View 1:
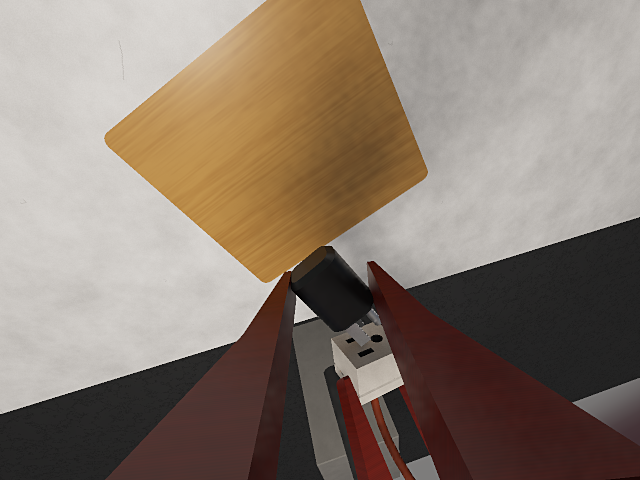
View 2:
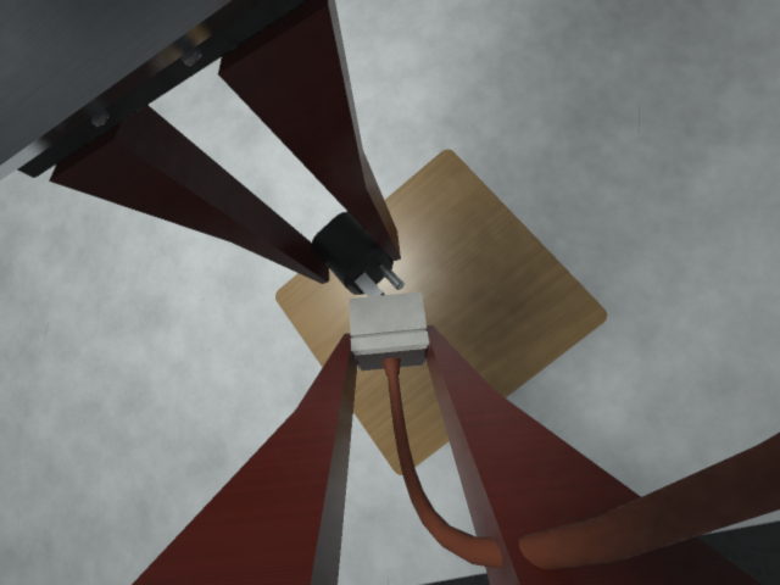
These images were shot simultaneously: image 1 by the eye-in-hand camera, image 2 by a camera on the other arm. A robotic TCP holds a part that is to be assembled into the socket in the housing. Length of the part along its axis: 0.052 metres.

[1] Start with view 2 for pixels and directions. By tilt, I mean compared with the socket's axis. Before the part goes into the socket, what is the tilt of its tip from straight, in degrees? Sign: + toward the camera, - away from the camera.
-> +9°

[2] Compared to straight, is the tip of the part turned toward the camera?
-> Yes

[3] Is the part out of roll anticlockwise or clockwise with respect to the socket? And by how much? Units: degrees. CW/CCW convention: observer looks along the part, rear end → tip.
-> 18° clockwise

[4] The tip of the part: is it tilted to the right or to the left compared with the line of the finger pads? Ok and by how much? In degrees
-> 33° right

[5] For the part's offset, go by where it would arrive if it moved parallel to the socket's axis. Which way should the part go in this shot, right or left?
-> It should go left.

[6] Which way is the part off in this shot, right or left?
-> It's off to the right.

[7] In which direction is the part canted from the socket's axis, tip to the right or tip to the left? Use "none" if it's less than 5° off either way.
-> right

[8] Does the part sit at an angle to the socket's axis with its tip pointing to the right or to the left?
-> right
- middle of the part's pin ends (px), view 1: (370, 329)
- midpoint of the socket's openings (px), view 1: (367, 342)
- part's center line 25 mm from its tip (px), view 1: (342, 299)
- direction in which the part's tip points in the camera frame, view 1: [0.64, 0.71, 0.31]
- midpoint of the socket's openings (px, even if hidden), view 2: (386, 308)
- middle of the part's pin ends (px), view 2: (391, 295)
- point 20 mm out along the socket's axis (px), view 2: (382, 270)
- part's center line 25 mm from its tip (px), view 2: (361, 263)
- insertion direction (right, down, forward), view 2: [0.09, 0.89, -0.44]
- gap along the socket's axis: 6.7 mm
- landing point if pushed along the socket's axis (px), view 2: (393, 308)
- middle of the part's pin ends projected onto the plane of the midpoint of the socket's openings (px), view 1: (371, 339)
